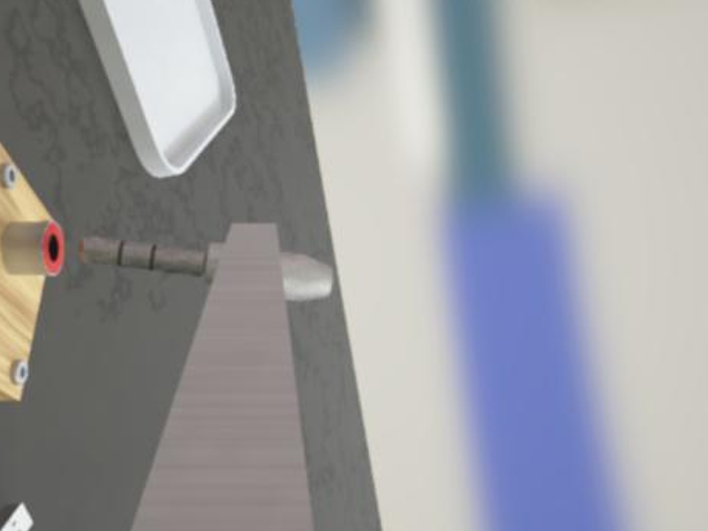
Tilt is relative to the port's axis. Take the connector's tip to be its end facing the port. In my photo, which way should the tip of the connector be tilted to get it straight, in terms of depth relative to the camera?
Away from the camera

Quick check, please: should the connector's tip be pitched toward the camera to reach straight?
No

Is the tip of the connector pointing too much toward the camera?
Yes

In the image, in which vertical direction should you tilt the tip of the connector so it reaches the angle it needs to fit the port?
Down
